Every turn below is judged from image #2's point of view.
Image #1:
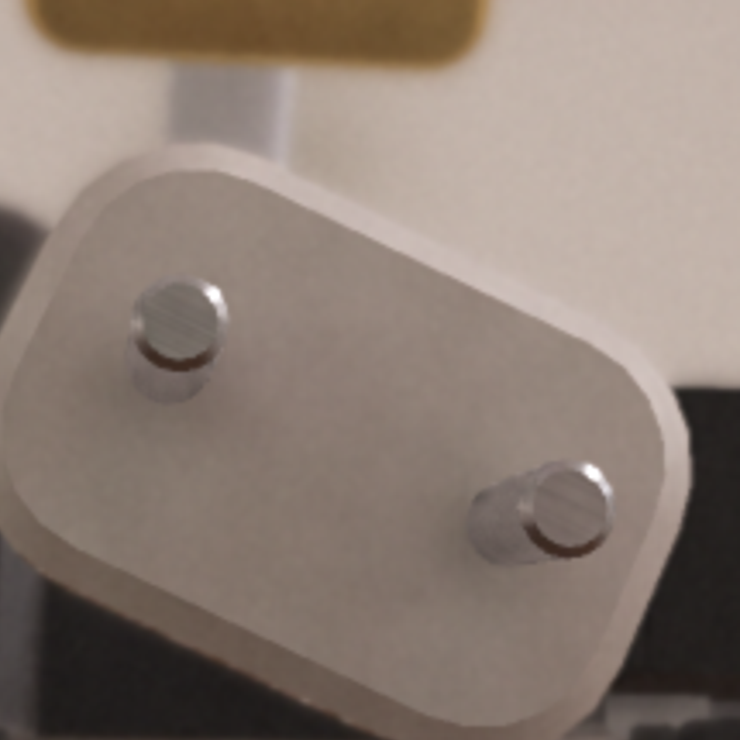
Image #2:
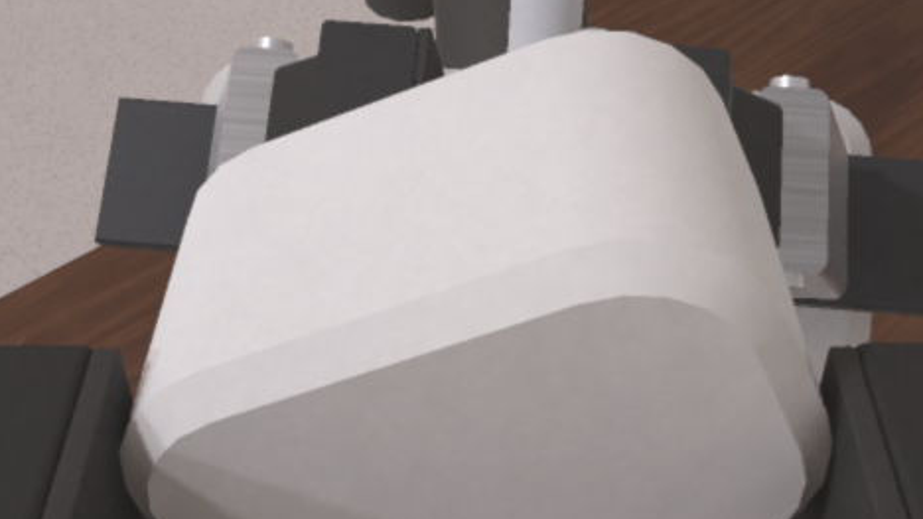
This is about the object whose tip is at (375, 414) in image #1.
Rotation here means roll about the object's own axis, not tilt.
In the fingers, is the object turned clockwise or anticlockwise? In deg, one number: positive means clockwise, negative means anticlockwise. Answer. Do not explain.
-24

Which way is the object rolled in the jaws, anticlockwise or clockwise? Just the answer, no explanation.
Anticlockwise
